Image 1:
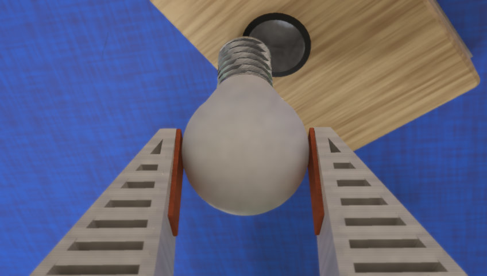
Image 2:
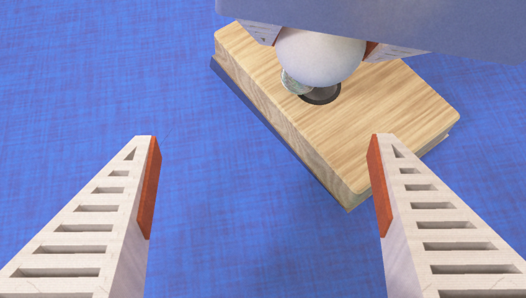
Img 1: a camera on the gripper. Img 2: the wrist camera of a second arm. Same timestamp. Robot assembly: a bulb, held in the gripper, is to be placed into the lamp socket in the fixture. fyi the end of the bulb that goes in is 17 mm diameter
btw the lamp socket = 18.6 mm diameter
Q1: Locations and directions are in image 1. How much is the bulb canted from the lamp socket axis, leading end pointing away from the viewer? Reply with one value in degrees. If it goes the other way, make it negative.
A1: -12

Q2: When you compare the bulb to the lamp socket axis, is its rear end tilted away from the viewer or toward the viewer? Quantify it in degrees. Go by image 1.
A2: 12° away
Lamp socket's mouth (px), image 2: (317, 83)
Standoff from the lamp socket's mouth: 4.6 mm
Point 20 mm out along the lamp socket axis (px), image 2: (324, 56)

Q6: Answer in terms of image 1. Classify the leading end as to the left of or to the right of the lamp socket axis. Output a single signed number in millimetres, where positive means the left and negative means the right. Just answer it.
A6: 9.2

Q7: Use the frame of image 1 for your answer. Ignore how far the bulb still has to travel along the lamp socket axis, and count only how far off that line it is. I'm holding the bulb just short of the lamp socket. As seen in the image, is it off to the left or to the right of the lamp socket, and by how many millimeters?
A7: To the left, 9.2 mm
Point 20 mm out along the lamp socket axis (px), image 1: (270, 79)
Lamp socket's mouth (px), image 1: (275, 47)
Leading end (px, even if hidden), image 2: (297, 77)
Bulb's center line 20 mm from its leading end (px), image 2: (308, 60)

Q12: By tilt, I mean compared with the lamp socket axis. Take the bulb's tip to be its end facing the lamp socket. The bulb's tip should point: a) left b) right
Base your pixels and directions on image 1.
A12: b

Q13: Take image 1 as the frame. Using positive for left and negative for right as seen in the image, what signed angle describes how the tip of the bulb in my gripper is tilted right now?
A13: 9°

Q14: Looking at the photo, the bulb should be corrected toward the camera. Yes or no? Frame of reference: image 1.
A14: Yes
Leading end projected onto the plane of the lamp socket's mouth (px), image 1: (246, 48)
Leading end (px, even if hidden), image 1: (244, 55)
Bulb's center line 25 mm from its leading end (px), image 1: (245, 115)
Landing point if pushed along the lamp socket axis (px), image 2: (296, 83)
